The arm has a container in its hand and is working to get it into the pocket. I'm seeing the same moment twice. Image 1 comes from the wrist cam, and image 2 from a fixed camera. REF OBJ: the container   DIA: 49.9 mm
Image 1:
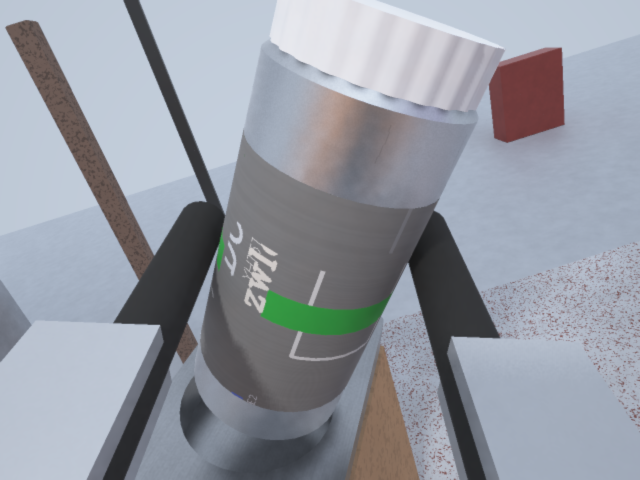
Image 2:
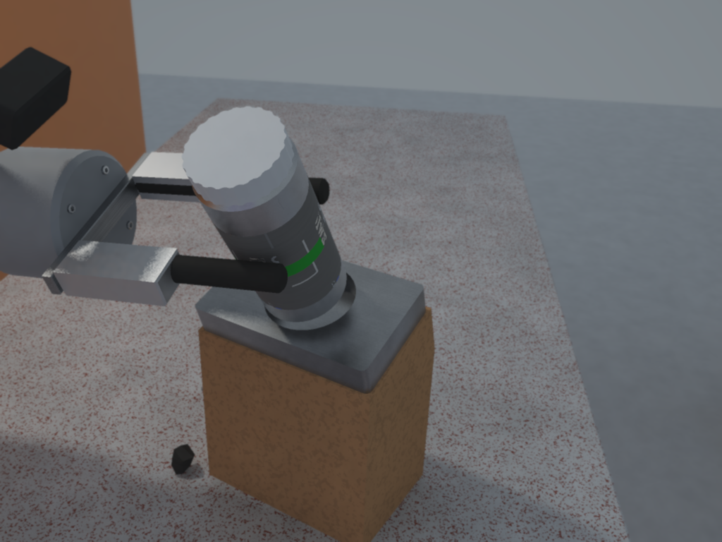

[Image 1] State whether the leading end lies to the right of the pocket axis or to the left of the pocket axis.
Right
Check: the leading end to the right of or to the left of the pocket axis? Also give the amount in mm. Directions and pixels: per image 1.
Right, 3.8 mm
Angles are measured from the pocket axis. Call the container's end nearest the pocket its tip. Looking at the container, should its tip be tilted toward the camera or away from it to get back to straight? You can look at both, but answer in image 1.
toward
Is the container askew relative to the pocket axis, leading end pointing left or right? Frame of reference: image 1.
Left
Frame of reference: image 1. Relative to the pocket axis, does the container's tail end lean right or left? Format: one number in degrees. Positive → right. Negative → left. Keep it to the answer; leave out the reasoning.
14
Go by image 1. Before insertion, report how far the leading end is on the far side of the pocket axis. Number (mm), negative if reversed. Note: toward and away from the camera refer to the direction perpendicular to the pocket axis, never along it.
-0.6
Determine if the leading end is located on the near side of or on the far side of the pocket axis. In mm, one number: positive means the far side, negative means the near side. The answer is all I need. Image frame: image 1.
-0.6
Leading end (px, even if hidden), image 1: (268, 374)
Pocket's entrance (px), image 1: (258, 398)
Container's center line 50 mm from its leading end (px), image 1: (308, 259)
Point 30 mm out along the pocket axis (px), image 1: (254, 335)
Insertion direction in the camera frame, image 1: [-0.03, 0.86, 0.51]
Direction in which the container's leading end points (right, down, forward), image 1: [-0.28, 0.82, 0.51]
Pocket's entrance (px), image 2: (310, 295)
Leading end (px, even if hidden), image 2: (304, 284)
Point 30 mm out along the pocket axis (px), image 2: (300, 256)
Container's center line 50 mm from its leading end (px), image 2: (277, 233)
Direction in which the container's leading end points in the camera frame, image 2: [0.20, 0.54, 0.82]
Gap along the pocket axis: 12.3 mm
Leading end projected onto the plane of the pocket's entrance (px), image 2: (308, 300)
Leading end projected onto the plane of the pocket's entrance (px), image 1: (269, 398)
